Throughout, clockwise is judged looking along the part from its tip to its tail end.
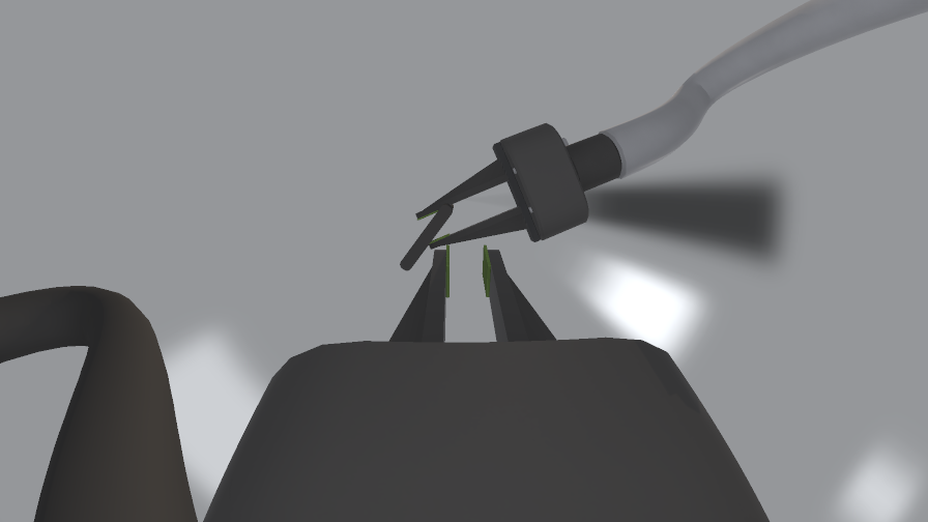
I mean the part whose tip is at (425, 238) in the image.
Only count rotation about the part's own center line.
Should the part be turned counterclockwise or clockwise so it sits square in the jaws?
clockwise
